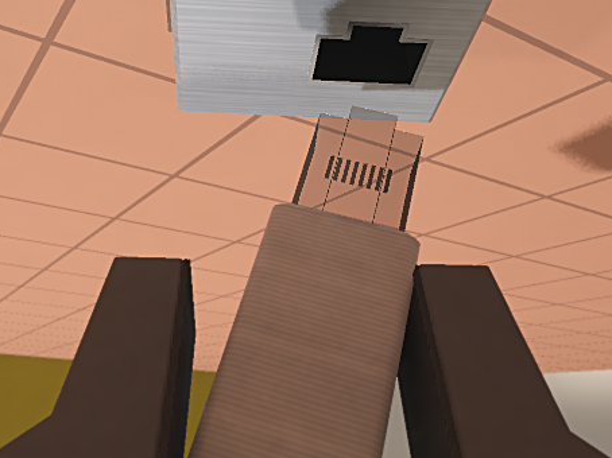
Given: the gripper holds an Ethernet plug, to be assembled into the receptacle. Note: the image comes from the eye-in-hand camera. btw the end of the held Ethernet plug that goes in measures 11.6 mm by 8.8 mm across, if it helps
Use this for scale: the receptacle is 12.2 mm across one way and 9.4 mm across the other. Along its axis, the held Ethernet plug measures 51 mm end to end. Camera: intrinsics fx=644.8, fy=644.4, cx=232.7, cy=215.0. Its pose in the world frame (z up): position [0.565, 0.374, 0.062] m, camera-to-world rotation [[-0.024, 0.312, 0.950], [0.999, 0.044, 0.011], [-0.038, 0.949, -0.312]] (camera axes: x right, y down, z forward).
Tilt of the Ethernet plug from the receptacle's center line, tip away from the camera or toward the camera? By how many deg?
Away, 9°
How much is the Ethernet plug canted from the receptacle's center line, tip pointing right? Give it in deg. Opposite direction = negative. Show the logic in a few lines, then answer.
Tip at [366, 141]
30 mm back along its center line: [303, 384]
If it were straight, that would be at [387, 406]
The difference has a component of 79.7 px left
At about 10.95 px/mm, that's 79.7 / 10.95 = 7.3 mm
Its back end leans asin(7.3 / 30) = 14° that way, so its tip points right
Answer: 14
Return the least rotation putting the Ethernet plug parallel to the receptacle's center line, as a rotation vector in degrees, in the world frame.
[-16, 4, -3]
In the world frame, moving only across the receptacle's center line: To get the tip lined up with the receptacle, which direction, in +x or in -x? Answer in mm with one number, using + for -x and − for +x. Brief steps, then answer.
Move right ≈ 0.8 mm, along [-0.25, 0.97, -0.05]
Move away from the camera ≈ -2.8 mm, along [0.95, 0.26, 0.17]
x: 0.8 × -0.25 + -2.8 × 0.95 = -2.9 mm
Answer: 2.9
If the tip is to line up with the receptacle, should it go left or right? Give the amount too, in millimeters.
Right, 0.8 mm
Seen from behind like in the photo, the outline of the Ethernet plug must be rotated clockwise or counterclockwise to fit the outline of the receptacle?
clockwise
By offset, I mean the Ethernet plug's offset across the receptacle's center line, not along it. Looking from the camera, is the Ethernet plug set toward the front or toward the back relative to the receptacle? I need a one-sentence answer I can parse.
It is set toward the back.
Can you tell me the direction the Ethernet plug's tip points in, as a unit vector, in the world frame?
[0.24, 0.27, -0.93]
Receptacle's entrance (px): [367, 62]
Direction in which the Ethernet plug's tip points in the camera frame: [0.30, -0.80, 0.53]
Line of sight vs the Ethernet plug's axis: 49°
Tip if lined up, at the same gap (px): [372, 126]
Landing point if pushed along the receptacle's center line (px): [361, 78]
